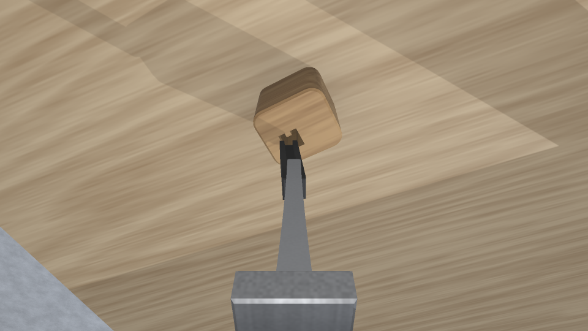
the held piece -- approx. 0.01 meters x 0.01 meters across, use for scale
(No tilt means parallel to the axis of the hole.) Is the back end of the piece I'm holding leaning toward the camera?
Yes.
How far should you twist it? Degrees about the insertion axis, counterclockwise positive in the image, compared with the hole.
+27
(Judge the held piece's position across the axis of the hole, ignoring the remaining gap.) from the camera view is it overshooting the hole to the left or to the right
to the left
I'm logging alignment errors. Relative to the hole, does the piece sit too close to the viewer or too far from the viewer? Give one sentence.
It sits too far from the viewer.
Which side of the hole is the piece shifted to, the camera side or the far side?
The far side, 3.2 mm.
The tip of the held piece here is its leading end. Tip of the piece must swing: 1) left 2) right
2
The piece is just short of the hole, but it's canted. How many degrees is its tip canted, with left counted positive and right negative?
+3°
